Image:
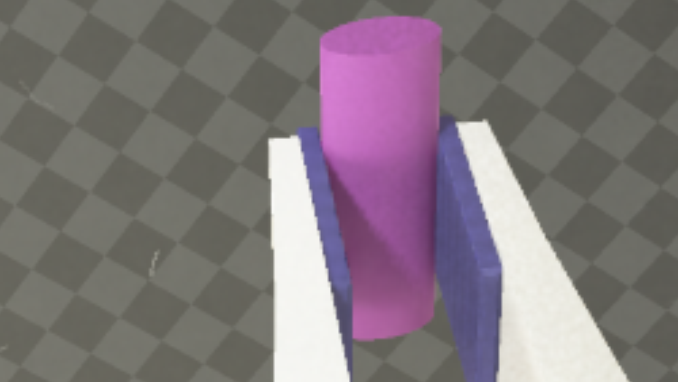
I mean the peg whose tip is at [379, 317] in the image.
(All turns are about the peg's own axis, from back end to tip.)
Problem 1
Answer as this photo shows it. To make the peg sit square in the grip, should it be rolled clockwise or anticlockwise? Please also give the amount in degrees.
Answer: clockwise, 7 degrees
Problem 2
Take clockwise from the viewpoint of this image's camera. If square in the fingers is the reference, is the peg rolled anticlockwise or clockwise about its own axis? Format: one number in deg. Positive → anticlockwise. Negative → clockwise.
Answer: 7
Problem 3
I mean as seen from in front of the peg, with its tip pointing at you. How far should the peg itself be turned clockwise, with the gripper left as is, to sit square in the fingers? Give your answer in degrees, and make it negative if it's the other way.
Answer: -7
